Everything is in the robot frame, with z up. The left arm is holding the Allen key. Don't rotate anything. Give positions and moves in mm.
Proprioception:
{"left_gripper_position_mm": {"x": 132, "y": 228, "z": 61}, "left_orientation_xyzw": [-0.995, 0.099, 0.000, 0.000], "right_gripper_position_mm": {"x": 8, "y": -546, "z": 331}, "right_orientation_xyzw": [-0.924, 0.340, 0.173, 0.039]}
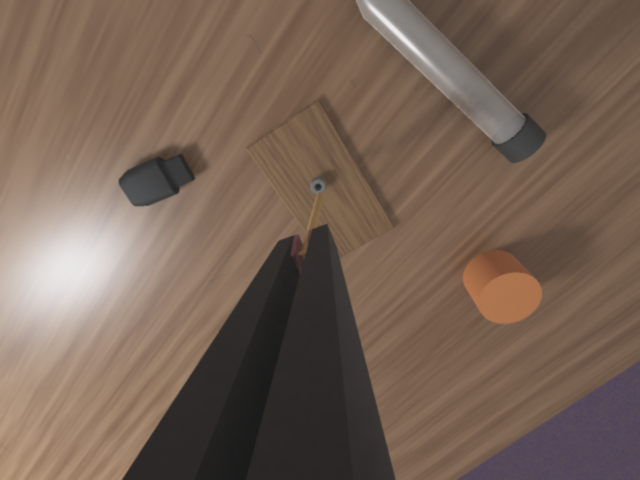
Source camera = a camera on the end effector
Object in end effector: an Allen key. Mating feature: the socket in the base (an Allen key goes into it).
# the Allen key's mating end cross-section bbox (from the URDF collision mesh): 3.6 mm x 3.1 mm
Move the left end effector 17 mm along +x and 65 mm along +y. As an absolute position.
{"x": 149, "y": 293, "z": 61}
